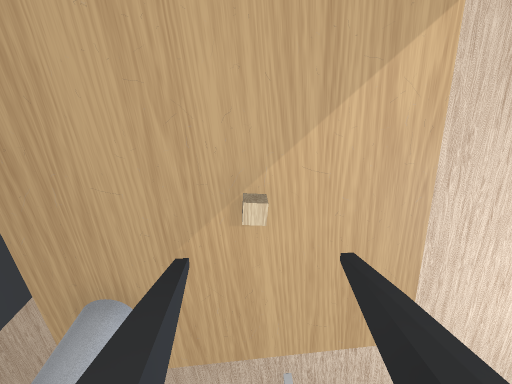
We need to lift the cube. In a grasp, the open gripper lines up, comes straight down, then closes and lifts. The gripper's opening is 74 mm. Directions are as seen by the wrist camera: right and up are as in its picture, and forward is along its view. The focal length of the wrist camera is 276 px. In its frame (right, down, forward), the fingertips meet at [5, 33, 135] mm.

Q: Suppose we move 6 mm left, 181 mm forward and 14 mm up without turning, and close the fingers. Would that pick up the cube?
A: Yes.

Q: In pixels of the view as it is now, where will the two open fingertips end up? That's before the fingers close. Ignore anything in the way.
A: [222, 208] and [287, 207]

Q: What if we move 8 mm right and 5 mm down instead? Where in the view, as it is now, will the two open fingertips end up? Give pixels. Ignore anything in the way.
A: [205, 271] and [356, 266]

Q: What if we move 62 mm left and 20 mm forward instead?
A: [85, 252] and [219, 248]
